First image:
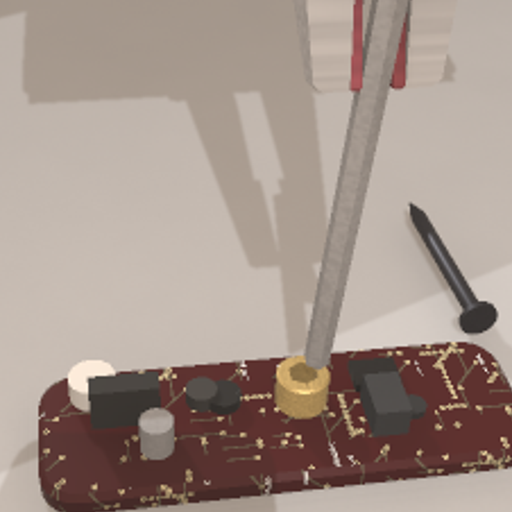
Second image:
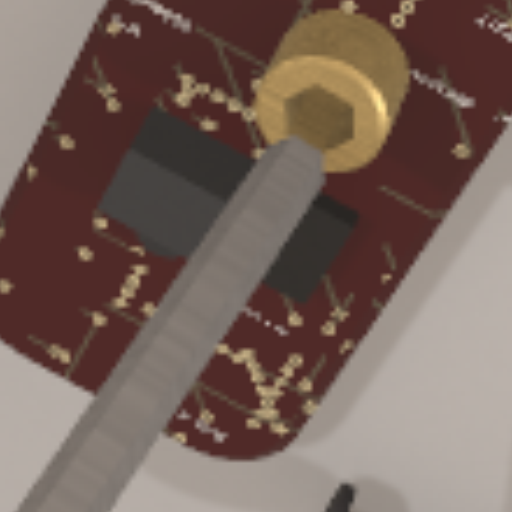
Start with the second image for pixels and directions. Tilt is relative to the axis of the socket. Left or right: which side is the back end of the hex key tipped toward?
Left
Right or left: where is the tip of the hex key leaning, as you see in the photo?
right
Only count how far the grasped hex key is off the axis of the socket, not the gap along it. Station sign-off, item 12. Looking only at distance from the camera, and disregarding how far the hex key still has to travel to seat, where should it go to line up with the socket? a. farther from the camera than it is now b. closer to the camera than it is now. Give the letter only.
b
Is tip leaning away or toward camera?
toward
